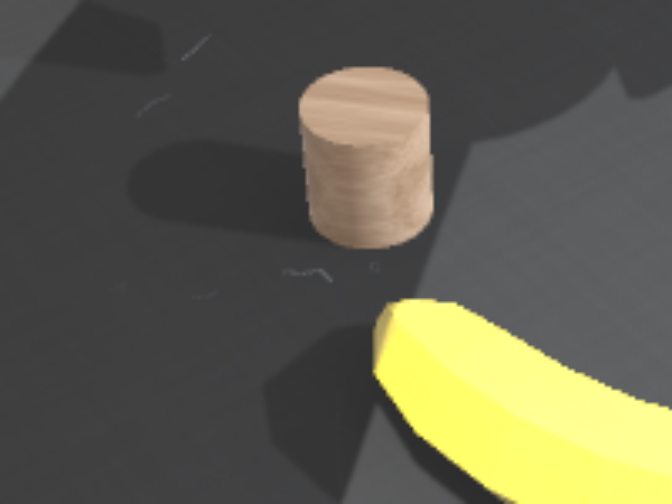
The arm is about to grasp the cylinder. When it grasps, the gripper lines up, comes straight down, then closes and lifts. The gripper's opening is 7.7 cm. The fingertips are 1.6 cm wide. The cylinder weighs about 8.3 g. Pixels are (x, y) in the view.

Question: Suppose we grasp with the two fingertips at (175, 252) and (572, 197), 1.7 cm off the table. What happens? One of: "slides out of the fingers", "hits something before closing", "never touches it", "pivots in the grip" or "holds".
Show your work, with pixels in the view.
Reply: Way in: clear.
Between the pads: nothing. They close 0.4 cm to the side of it.
Answer: never touches it
